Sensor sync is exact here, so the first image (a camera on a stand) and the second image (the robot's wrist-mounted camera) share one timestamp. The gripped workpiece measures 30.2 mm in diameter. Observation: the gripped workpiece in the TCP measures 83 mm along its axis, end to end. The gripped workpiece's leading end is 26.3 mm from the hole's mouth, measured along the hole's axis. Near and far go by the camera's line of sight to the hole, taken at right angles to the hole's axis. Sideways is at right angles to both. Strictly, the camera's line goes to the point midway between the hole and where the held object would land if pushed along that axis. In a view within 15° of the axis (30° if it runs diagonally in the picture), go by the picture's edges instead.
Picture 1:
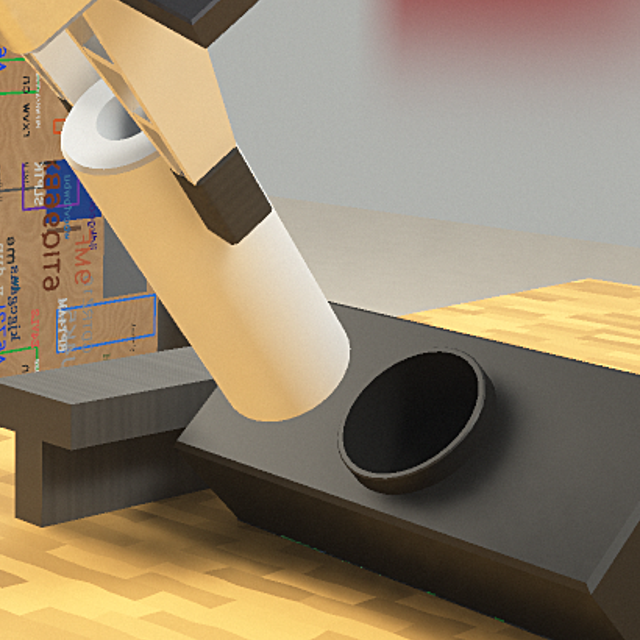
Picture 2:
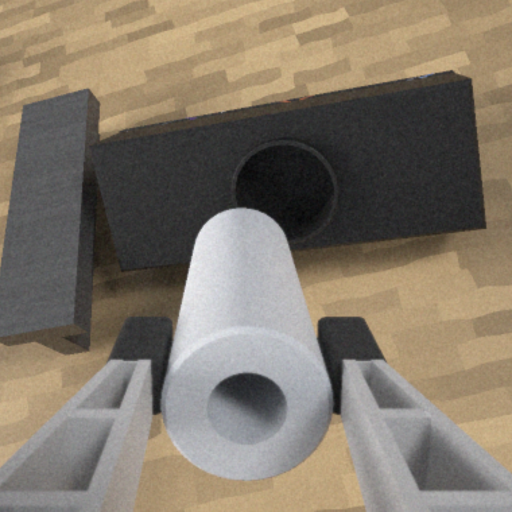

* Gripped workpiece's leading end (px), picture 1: x=286, y=365
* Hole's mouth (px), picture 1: x=409, y=411
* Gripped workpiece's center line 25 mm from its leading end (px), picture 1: x=243, y=297
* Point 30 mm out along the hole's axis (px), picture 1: x=344, y=328
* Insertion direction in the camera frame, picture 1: [0.52, 0.63, 0.58]
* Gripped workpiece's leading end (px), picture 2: x=241, y=254
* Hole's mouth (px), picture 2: x=284, y=193
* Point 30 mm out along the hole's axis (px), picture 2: x=274, y=220
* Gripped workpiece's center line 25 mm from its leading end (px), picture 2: x=242, y=283
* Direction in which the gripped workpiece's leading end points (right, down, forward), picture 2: [0.00, -0.21, 0.98]
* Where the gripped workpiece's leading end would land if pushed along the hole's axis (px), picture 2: x=253, y=227
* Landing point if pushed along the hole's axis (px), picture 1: x=344, y=436

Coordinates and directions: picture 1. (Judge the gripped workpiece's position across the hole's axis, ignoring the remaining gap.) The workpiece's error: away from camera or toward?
Away from the camera.

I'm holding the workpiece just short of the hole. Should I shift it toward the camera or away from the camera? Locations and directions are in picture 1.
I should shift it toward the camera.

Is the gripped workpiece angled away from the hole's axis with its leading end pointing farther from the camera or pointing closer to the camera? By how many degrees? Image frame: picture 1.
10° farther

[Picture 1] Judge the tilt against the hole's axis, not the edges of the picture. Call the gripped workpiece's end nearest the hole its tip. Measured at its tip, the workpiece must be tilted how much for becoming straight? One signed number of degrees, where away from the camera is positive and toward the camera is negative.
-10°

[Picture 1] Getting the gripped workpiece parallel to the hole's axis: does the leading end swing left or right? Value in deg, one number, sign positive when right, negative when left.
5

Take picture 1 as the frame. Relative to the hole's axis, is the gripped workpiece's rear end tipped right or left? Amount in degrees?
5° right

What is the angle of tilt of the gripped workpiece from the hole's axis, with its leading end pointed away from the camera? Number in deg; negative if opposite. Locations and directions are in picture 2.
7

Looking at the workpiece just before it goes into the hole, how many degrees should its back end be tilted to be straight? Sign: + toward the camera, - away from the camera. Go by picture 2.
-7°

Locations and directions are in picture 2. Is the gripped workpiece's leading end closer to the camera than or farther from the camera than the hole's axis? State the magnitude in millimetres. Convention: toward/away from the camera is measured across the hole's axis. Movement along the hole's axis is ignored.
16.2 mm farther
